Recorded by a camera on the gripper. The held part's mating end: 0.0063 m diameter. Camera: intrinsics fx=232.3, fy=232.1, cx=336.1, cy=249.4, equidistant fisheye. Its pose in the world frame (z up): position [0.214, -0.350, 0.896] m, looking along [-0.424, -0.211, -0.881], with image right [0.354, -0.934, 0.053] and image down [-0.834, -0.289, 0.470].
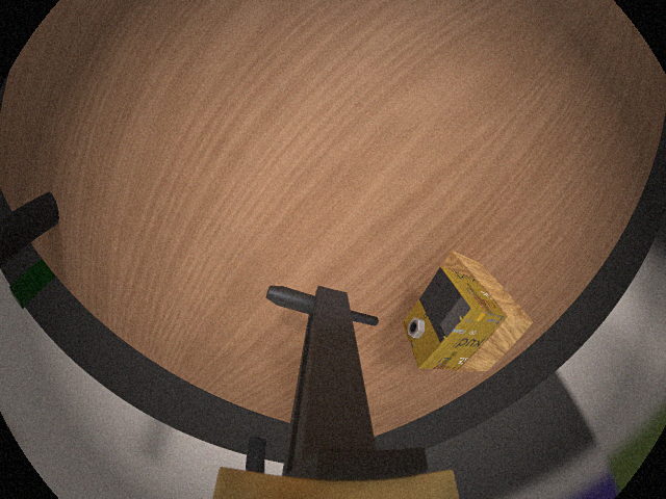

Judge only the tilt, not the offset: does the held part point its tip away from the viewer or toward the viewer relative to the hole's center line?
Away

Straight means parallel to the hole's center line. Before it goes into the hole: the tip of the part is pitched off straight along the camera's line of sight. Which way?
Away from the lens

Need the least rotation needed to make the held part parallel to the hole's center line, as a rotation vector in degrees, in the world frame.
[-5, 0, 6]

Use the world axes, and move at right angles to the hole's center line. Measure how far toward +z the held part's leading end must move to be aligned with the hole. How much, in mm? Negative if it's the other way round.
3

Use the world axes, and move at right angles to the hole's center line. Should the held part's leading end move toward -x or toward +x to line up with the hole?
+x

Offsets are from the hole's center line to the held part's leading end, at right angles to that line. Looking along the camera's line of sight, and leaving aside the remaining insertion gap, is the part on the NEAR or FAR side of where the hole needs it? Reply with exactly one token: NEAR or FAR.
FAR

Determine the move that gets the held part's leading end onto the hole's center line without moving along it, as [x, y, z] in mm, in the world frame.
[3.7, 0.0, 2.9]

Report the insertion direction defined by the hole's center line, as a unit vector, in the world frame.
[0.00, -1.00, 0.00]

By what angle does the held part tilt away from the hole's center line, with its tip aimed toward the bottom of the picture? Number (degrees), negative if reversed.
1
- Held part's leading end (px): [376, 321]
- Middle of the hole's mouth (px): [413, 327]
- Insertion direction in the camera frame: [0.93, 0.29, 0.21]
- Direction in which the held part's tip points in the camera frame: [0.88, 0.33, 0.33]
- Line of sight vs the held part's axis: 56 degrees
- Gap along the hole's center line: 26 mm
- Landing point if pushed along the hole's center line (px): [409, 327]
